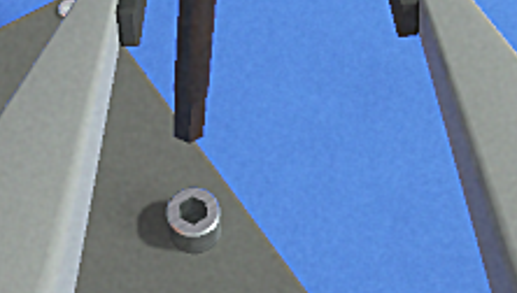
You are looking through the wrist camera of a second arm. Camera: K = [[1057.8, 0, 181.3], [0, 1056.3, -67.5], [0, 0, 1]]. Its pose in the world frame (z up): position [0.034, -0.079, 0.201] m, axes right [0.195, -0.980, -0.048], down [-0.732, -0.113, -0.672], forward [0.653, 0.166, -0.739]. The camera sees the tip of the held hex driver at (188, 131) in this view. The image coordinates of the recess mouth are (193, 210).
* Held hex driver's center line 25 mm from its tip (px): (195, 19)
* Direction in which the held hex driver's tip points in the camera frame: [-0.04, 0.76, 0.65]
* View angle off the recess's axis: 28°
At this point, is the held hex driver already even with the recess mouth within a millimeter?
No
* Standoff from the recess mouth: 28 mm
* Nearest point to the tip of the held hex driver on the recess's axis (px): (186, 127)
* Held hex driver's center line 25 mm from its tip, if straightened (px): (180, 36)
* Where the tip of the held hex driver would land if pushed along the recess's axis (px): (195, 214)
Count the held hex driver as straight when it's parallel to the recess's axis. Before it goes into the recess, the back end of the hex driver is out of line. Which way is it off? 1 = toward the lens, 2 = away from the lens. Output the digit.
2
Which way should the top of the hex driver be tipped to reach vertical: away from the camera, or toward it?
toward
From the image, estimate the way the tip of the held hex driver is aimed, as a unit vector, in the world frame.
[-0.14, 0.06, -0.99]
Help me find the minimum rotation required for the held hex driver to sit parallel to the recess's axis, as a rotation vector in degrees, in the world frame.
[-3, -8, 0]
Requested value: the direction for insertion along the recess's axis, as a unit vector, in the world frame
[0.00, 0.00, -1.00]
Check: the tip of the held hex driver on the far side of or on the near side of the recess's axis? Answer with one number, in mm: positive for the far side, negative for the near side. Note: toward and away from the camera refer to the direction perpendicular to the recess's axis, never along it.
-1
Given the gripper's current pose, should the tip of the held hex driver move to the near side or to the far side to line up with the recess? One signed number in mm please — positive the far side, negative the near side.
+1
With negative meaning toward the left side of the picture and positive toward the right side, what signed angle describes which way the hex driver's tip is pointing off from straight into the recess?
-5°
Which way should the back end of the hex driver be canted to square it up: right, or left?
It should be canted left.
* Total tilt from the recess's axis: 9°
